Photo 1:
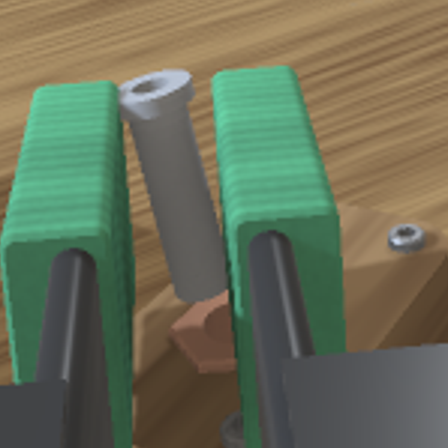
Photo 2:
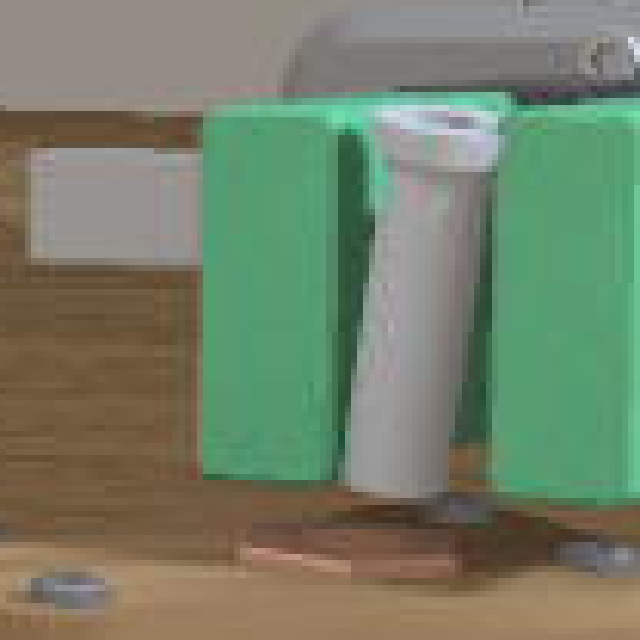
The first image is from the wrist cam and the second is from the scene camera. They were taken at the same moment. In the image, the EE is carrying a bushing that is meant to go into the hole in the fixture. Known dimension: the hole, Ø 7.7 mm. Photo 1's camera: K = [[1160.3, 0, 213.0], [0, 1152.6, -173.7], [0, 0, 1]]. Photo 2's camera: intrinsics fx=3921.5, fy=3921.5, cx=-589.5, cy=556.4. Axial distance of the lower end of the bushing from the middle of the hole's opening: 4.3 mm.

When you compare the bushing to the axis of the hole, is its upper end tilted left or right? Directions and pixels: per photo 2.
Right

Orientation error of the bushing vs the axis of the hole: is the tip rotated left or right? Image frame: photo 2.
Left

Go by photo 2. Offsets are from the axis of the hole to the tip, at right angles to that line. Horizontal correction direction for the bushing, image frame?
left

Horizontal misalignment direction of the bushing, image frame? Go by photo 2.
right

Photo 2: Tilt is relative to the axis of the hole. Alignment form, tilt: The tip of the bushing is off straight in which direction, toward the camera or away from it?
The tip is off straight by 7° away from the camera.

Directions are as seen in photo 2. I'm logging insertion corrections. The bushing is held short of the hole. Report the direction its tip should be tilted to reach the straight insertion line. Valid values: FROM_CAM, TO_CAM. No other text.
TO_CAM

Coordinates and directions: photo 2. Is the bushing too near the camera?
Yes
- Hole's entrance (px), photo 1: (237, 321)
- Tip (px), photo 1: (204, 285)
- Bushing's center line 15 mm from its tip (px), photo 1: (169, 158)
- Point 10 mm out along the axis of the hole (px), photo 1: (226, 238)
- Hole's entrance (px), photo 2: (348, 540)
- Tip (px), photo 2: (392, 482)
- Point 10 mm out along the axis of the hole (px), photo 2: (356, 385)
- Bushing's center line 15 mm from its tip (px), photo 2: (427, 251)
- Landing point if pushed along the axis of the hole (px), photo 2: (388, 548)
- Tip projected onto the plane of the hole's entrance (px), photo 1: (208, 320)

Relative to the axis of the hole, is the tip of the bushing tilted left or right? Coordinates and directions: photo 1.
Right

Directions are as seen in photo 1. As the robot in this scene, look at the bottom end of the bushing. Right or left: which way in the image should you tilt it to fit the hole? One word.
left
